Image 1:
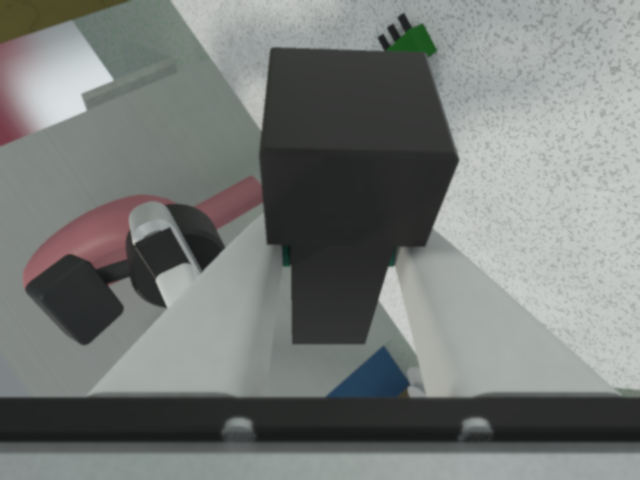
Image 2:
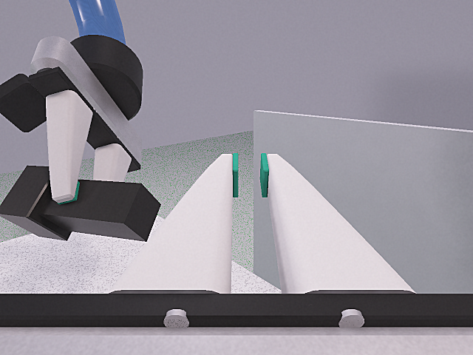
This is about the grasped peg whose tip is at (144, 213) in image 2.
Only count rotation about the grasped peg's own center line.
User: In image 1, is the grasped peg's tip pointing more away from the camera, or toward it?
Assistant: Away
